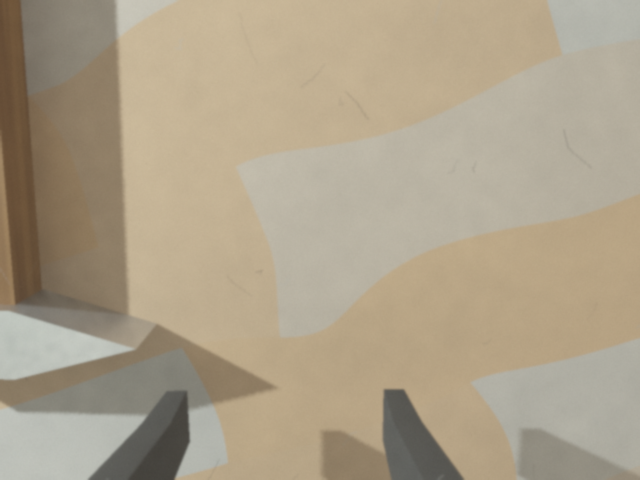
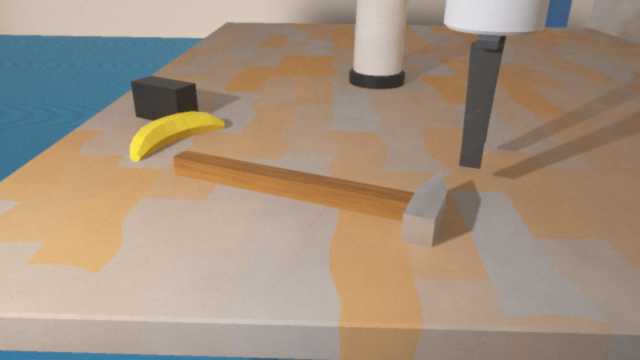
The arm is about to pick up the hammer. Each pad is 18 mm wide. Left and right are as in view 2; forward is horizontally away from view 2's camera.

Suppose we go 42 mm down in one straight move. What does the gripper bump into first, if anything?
The table
